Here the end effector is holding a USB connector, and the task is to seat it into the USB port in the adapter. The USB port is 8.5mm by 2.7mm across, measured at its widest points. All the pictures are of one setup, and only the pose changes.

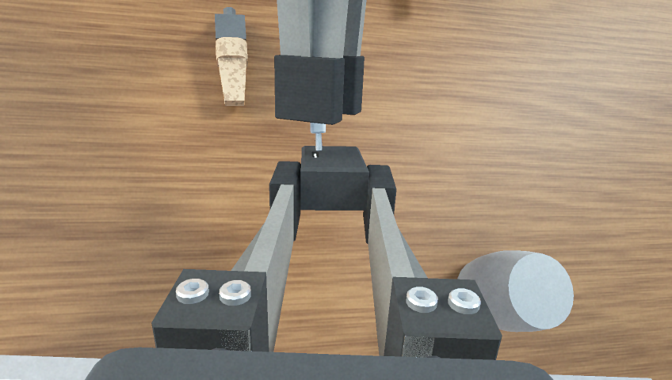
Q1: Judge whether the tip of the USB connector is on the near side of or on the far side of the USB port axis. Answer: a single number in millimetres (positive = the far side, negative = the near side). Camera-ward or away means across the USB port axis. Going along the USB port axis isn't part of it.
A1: +1
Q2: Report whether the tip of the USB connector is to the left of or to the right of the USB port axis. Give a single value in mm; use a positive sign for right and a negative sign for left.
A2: +1
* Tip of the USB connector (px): (318, 149)

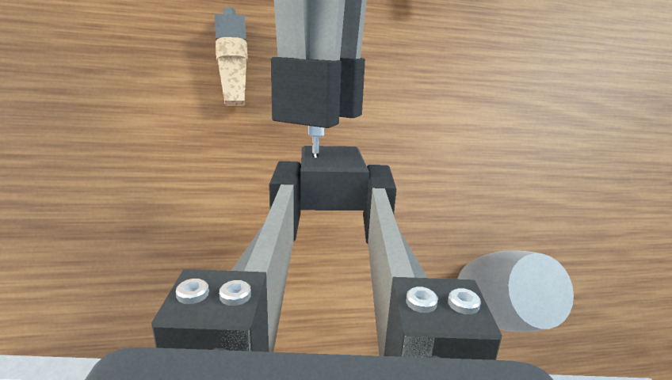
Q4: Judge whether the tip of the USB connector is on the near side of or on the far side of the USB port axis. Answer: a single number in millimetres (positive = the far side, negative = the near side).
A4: 0
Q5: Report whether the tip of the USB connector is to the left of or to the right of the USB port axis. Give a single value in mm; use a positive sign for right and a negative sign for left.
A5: 0
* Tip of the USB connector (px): (315, 151)

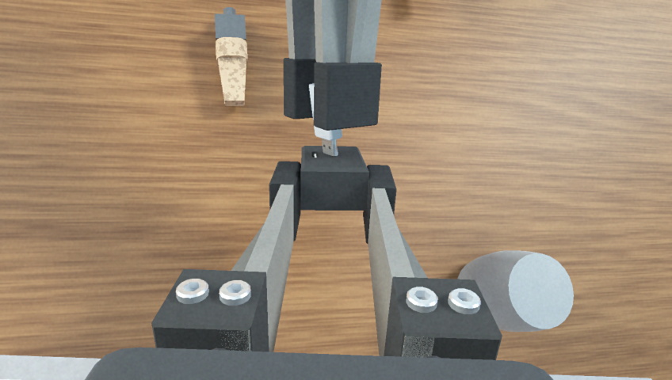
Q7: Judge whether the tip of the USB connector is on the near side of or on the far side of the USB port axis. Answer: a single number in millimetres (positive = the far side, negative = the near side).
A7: -1
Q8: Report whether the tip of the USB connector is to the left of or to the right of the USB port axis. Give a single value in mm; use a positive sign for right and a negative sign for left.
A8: +6
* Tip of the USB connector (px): (330, 154)

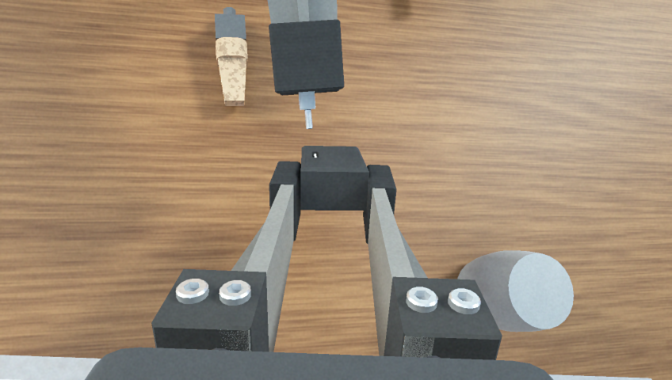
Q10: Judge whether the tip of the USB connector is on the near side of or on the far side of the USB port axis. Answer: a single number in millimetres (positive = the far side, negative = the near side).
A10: -4
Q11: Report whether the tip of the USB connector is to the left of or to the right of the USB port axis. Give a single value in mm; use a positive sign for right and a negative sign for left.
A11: -2
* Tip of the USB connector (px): (309, 128)

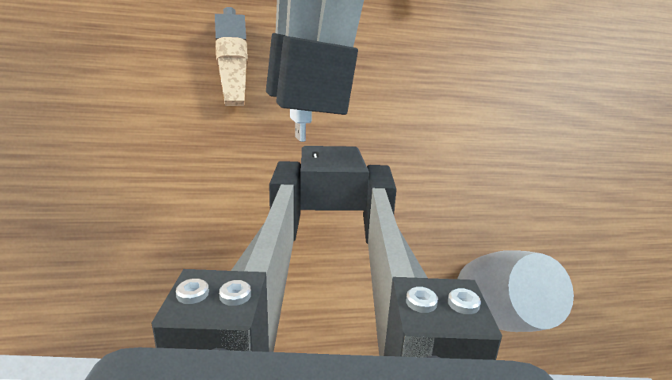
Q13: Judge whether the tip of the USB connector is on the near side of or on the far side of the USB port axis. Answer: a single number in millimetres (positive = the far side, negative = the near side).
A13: -6
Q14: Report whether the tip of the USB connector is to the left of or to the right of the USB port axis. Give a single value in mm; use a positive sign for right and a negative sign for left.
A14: -6
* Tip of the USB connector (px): (300, 139)
